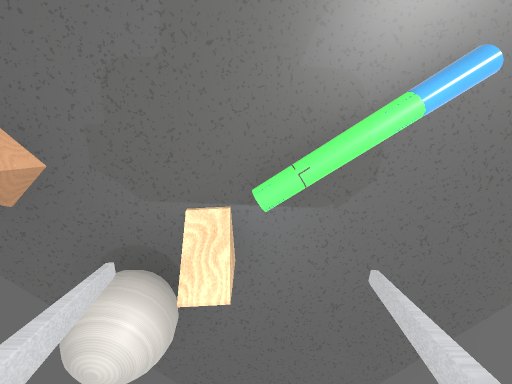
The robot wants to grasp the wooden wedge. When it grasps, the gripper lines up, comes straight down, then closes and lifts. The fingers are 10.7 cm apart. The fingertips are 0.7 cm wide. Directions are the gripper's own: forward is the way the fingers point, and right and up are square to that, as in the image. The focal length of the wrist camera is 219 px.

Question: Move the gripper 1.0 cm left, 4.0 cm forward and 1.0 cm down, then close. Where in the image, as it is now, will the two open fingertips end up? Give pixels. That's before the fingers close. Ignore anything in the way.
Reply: [140, 239] and [316, 245]

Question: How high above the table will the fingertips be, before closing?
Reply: 1.6 cm

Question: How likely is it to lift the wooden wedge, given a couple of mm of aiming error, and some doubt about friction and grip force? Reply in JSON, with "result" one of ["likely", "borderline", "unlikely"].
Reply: {"result": "borderline"}
